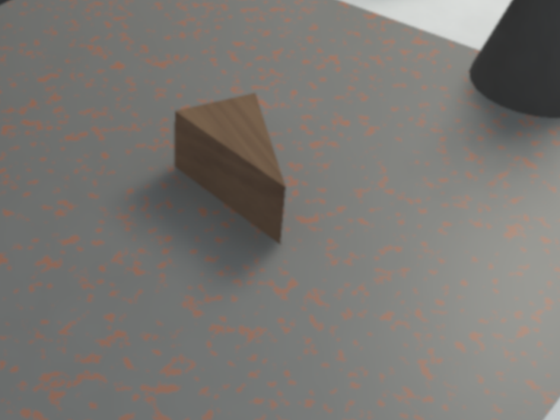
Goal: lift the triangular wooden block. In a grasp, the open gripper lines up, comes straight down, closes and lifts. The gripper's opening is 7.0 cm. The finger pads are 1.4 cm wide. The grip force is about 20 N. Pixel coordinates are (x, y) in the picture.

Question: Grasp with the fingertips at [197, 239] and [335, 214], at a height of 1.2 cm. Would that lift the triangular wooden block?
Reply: Yes
